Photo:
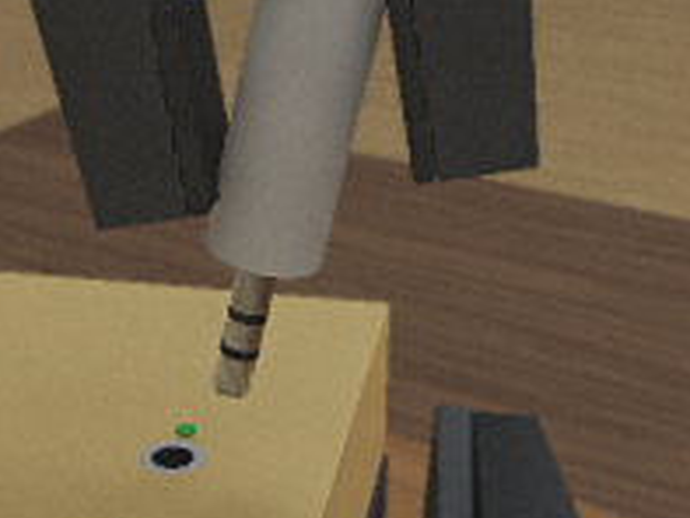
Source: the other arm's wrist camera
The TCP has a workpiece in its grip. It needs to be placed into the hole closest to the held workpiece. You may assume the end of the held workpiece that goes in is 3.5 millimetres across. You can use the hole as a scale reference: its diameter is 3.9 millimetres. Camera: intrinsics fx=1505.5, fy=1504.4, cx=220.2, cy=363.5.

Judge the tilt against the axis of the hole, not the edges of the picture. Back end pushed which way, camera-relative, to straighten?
Away from the camera.

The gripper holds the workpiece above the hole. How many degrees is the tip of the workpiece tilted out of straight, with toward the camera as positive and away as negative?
-2°

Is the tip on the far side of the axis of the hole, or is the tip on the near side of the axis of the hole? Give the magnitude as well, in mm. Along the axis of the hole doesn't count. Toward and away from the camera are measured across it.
Near side, 0.4 mm

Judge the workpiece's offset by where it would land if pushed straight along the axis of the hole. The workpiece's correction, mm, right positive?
-5.2 mm

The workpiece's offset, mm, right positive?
5.2 mm

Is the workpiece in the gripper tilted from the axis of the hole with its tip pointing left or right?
Left

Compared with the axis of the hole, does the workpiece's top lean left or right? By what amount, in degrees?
Right, 12°

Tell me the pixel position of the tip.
(229, 392)

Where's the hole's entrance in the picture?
(172, 457)

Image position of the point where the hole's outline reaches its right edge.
(194, 457)

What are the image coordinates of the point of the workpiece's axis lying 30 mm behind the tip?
(305, 67)

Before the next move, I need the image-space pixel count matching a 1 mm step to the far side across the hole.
5.7

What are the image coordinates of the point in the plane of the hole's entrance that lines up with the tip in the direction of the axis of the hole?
(230, 458)

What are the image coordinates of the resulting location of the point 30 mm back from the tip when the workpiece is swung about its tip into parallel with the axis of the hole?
(223, 57)
